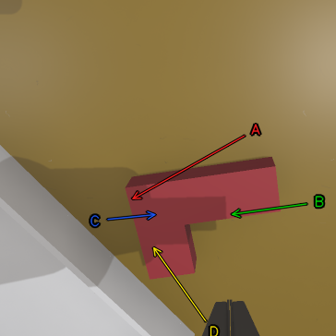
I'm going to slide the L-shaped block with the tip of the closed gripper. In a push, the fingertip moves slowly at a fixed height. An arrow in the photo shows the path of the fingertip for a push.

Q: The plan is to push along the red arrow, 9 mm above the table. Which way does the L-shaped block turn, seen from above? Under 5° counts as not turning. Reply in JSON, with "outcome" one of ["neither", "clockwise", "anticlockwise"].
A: {"outcome": "anticlockwise"}
